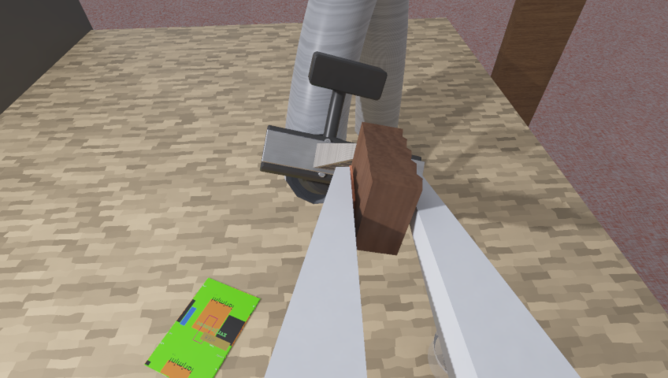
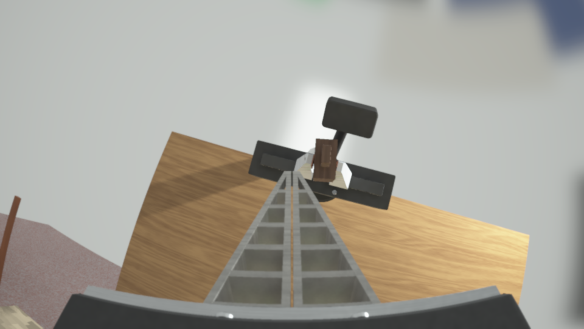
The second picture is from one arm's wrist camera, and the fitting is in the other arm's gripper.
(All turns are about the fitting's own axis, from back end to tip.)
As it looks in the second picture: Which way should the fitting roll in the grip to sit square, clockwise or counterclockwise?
clockwise
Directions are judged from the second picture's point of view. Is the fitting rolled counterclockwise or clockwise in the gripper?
counterclockwise
